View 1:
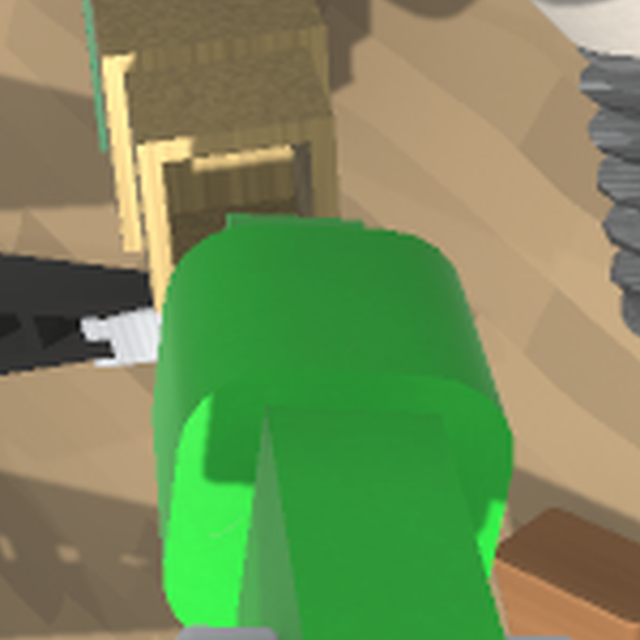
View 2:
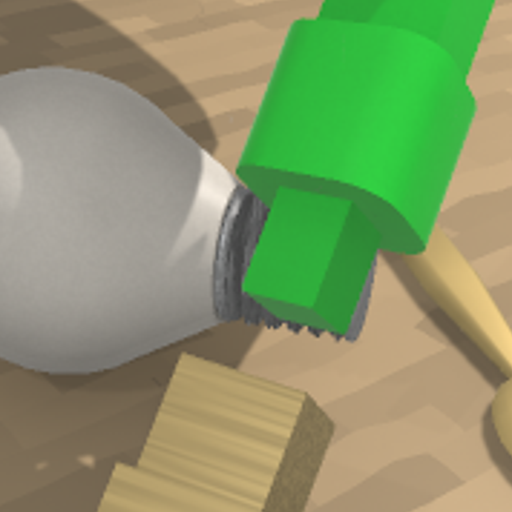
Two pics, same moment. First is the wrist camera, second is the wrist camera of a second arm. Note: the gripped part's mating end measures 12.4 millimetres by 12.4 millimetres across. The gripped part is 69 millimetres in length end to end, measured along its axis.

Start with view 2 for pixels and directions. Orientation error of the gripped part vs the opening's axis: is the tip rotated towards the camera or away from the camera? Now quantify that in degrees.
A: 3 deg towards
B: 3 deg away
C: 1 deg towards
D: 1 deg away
B
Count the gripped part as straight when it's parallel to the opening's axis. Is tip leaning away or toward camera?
away
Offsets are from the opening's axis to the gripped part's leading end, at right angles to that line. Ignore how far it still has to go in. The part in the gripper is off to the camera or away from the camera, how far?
Away from the camera, 2.6 mm.
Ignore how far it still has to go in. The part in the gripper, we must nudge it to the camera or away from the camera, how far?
To the camera, 2.6 mm.
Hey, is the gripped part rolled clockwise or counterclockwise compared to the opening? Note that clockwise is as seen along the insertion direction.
Clockwise
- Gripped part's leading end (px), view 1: (286, 272)
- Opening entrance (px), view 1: (242, 218)
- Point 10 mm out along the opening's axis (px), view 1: (255, 266)
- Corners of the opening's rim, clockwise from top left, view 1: (164, 164), (310, 144), (318, 270), (177, 289)
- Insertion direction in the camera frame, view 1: [0.03, -0.53, 0.85]
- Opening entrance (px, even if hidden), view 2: (262, 390)
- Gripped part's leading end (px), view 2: (293, 313)
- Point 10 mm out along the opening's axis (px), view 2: (286, 328)
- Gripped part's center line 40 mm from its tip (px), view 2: (384, 68)
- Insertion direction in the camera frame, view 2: [-0.35, 0.93, -0.10]
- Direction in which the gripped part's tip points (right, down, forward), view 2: [-0.34, 0.94, -0.06]
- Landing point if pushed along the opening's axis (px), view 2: (262, 393)
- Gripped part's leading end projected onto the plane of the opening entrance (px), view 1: (267, 208)
